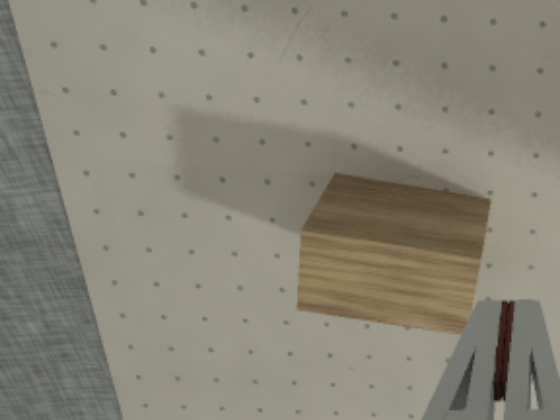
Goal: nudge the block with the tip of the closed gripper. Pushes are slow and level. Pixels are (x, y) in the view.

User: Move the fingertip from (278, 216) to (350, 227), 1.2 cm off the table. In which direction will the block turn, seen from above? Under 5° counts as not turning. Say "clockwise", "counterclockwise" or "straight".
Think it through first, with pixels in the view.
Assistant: In the view, it goes mostly right.
The center of mass is at (399, 251). Projected to the push's height, it's at (404, 235).
The push's line passes through the center of mass.
Pushing right, through the center of mass, slides it with almost no turn.
Answer: straight
